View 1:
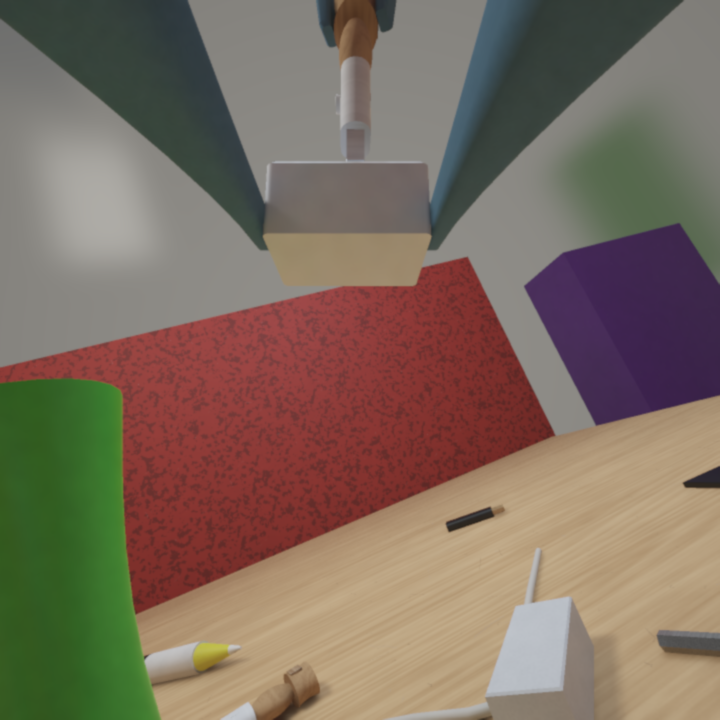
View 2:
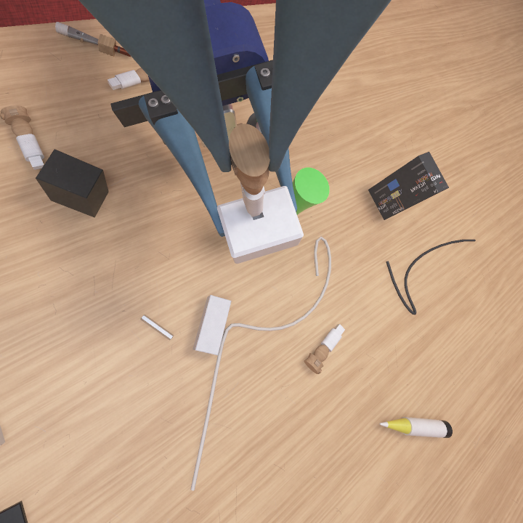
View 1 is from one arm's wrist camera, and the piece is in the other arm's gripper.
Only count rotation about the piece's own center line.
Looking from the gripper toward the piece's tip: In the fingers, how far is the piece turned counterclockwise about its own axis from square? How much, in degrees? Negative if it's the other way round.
+18
